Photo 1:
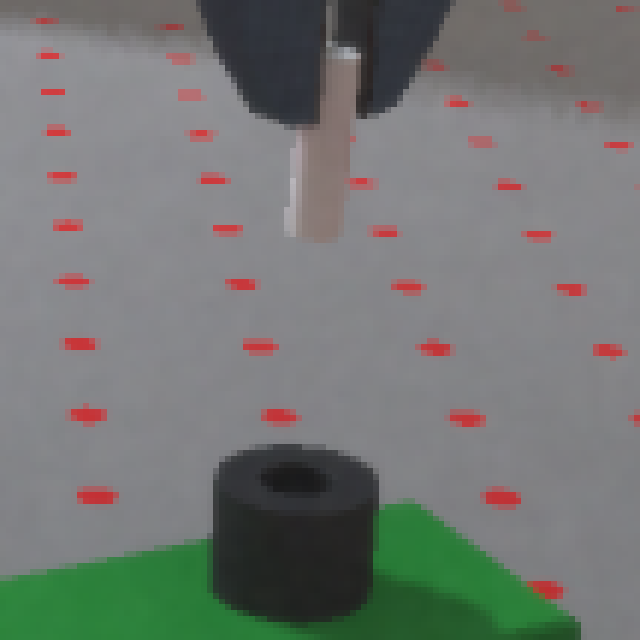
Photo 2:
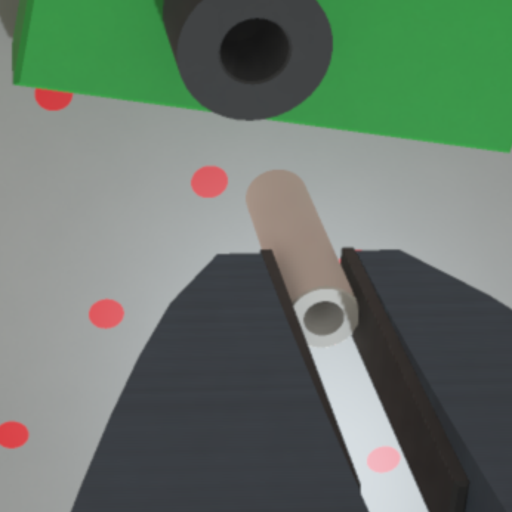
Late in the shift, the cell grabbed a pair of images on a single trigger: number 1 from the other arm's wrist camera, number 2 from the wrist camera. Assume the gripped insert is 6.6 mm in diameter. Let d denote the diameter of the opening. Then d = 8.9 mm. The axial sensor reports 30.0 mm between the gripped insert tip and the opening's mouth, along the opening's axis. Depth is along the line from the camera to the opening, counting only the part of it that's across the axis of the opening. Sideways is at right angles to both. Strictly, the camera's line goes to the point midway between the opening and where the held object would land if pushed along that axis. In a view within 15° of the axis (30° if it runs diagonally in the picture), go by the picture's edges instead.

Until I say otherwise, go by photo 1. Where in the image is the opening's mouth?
[297, 478]

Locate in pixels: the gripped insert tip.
[314, 232]

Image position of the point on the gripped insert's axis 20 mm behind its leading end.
[330, 70]

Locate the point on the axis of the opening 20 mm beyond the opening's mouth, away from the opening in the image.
[307, 325]

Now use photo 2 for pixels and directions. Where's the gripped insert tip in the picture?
[276, 196]

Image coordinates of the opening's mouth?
[254, 50]

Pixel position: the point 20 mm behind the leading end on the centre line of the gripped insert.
[318, 304]

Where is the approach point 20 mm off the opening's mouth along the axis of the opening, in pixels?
[289, 121]

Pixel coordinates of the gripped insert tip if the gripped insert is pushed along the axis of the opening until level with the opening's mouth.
[227, 78]

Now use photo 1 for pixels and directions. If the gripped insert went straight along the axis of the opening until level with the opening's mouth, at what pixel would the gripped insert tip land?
[299, 461]

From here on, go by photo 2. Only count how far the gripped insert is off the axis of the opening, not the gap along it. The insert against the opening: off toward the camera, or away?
away

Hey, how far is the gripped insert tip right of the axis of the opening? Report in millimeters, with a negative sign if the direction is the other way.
-4.7

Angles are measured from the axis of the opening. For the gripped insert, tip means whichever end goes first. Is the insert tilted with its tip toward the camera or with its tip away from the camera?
It's tilted 2° with its tip away from the camera.
